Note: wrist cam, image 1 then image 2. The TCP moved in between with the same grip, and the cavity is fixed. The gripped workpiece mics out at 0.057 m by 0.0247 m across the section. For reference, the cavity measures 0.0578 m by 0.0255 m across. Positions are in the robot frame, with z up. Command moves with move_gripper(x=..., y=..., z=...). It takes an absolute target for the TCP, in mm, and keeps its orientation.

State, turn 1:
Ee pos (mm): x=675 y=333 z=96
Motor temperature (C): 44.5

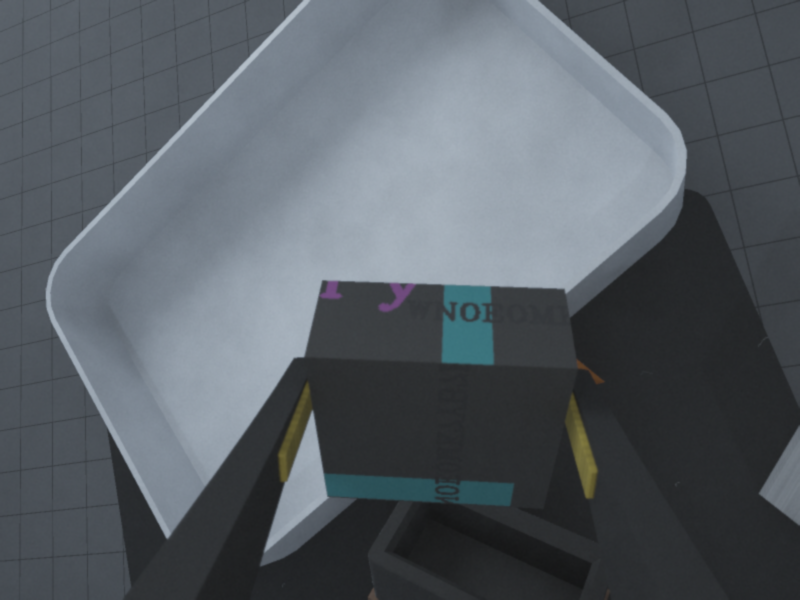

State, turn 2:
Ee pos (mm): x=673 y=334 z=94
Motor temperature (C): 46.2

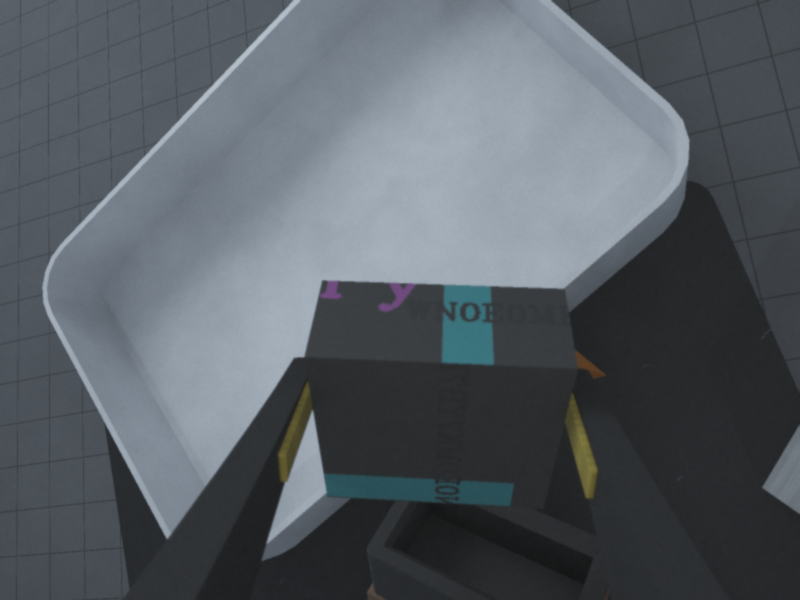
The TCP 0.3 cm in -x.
move_gripper(x=670, y=334, z=94)
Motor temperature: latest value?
46.2 C
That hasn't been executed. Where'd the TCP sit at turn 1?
x=675 y=333 z=96
